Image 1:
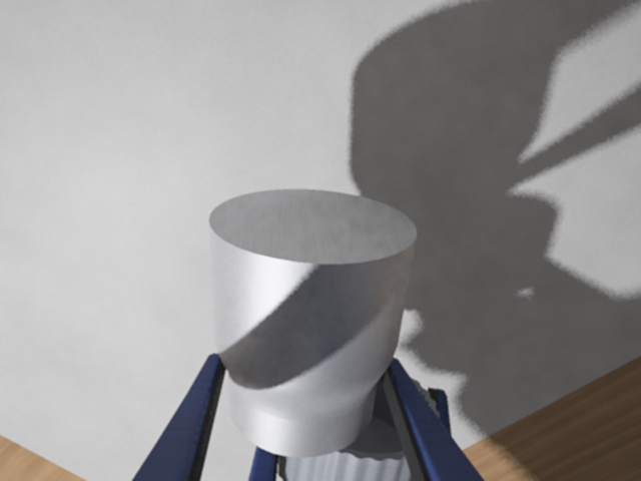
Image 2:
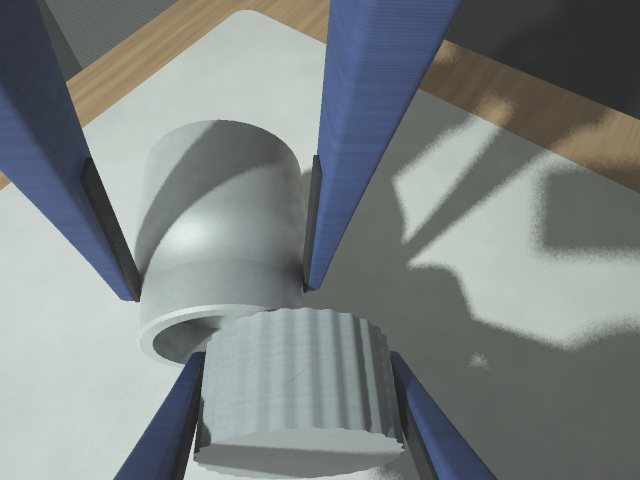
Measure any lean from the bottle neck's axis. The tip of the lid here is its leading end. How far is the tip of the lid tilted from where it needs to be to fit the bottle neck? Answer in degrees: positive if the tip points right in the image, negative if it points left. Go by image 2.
+4°
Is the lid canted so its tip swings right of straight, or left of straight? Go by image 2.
Right
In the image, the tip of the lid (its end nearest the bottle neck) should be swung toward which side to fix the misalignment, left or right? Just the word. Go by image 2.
left
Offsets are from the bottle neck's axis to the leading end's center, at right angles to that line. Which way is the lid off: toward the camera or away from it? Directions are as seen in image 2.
Away from the camera, 3 mm.
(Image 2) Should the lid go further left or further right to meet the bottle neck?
left
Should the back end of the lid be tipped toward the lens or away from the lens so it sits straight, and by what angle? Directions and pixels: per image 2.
Away from the lens, 4°
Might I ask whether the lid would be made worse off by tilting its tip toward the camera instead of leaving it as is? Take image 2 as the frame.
No
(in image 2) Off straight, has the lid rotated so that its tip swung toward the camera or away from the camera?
Away from the camera
